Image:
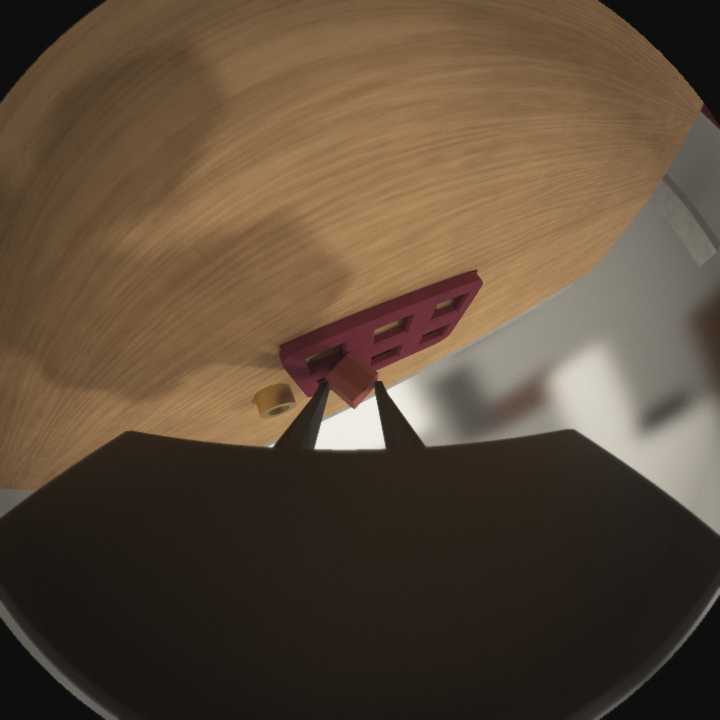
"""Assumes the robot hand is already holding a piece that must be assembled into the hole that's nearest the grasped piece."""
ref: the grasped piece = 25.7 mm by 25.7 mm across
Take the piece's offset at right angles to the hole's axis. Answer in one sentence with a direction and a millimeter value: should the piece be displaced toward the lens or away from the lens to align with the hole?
It should be displaced 14 mm toward the lens.

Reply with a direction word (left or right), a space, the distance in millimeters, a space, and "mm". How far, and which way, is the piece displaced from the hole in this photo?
right 5 mm

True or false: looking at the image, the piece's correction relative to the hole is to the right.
False

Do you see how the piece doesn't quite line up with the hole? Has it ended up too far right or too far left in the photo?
It's ended up too far right.

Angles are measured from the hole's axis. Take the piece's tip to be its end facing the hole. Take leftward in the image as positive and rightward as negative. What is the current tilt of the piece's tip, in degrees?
24°

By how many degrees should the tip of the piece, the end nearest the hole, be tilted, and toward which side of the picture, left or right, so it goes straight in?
24° to the right

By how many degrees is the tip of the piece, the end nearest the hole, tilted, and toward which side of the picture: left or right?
24° to the left
